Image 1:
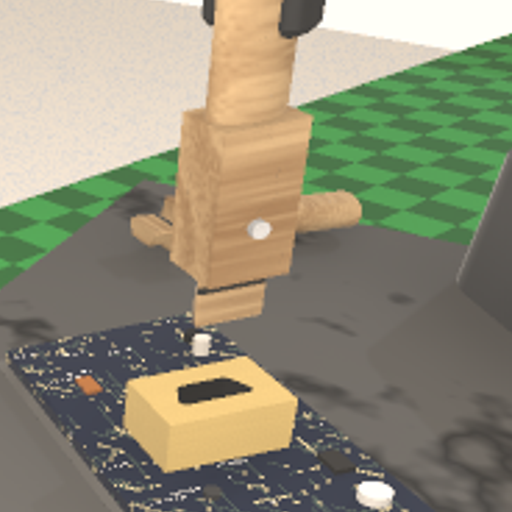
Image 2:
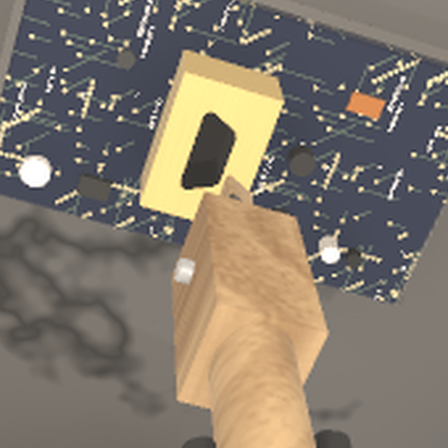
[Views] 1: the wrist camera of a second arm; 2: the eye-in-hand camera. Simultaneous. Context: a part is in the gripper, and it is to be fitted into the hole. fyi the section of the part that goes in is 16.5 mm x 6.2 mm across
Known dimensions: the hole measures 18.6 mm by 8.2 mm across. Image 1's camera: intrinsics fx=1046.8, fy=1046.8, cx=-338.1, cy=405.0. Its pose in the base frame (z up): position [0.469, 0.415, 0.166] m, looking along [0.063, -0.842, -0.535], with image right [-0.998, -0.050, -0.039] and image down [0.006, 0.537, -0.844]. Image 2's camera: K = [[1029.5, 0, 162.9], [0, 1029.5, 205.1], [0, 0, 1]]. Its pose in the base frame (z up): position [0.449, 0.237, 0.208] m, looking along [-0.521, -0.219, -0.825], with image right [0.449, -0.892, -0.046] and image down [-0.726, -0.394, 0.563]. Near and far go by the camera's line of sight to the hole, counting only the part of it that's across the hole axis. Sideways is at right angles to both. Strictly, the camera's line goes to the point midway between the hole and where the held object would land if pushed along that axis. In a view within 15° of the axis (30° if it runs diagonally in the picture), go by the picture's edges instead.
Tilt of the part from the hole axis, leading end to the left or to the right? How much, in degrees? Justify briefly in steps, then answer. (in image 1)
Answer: Leading end at (221, 315)
50 mm back along its center line: (245, 114)
If it were straight, that would be at (249, 116)
The difference has a component of 4.1 px to the left
At about 5.19 px/mm, that's 4.1 / 5.19 = 0.8 mm
Its back end leans asin(0.8 / 50) = 1° that way, so its leading end points to the right
=> 1° right
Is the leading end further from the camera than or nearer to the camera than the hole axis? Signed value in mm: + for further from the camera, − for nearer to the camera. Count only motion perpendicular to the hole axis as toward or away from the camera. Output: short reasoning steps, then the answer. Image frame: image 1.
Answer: Image 1: leading end at (221, 315), hole at (210, 389)
Image 2: leading end at (227, 213), hole at (209, 154)
Let g be the gap along the axis, d the offset away from image 1's camera, and s the offset to the right in image 1
s ≈ 0.3 mm
In image 1 it looks 18.3 mm out along the axis: 0.84 g + 0.55 d = 18.3
In image 2 it looks 2.6 mm across the axis (right is positive): 0.56 d - 0.83 s = 2.6
Solving: g = 18.5 mm, d = 5.1 mm
=> 5.1
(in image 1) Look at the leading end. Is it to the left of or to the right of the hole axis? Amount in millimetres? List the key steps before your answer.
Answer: Leading end at (221, 315), hole at (210, 389)
Gap along the axis ≈ 18.5 mm
Pushed straight in, it lands at (212, 379)
Its miss has a component of 1.3 px to the right
Scale that way ≈ 4.46 px/mm
Offset = 1.3 / 4.46 = 0.3 mm
=> 0.3 mm right
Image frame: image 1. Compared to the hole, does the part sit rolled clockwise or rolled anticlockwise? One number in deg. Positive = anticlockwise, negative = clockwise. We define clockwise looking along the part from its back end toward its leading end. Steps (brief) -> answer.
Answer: Across its leading end, its midline runs from (190, 321) to (252, 309)
Matched to the hole, that would run from (190, 322) to (252, 309)
So it's rolled about 1° clockwise
=> -1
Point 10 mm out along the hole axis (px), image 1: (214, 355)
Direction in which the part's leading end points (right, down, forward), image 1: [0.17, 0.84, 0.52]
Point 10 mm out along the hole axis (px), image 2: (211, 175)
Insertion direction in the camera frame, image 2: [0.01, -0.46, 0.89]
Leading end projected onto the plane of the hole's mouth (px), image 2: (223, 172)
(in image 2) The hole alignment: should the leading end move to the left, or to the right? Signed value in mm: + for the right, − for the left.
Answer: -2.5
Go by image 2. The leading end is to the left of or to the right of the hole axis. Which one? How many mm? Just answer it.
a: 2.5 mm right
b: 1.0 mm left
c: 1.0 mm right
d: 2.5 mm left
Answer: a
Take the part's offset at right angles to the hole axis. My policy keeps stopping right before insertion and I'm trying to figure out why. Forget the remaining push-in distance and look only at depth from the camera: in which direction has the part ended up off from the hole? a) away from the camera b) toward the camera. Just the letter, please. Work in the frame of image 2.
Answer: a
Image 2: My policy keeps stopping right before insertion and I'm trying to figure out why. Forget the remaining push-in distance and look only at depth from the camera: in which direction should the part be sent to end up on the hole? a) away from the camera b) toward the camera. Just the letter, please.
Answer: b
